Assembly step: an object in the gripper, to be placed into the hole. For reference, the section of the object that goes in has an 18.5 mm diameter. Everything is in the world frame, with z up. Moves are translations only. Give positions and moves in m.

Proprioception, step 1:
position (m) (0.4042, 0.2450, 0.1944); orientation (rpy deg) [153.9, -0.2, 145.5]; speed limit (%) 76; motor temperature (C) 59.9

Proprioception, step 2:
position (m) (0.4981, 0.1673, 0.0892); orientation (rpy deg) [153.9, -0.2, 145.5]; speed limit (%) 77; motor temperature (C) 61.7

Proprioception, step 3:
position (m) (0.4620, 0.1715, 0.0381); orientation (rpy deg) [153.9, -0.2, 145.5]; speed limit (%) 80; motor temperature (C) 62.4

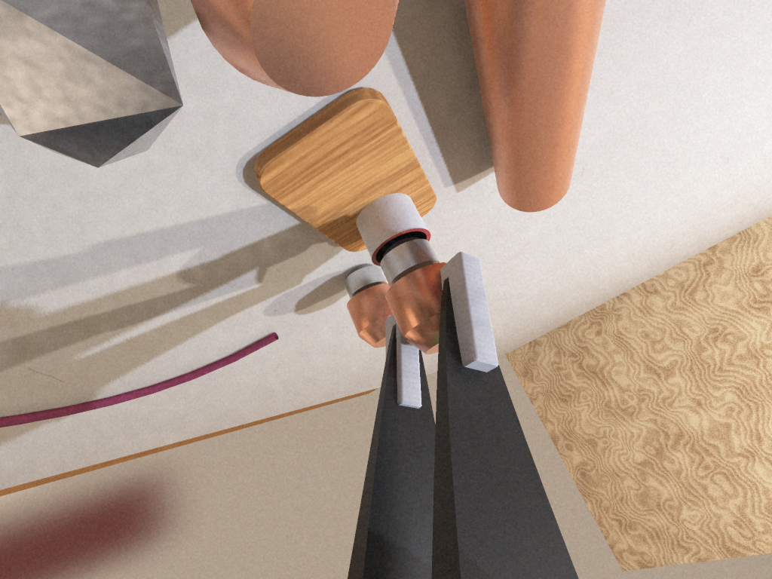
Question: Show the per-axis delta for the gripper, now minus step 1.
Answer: (0.0578, -0.0735, -0.1563)
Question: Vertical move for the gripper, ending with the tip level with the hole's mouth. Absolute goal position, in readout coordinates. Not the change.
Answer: (0.4620, 0.1715, 0.0379)
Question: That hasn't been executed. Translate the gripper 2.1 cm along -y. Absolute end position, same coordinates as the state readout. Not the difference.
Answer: (0.4620, 0.1505, 0.0381)
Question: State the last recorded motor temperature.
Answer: 62.4 C
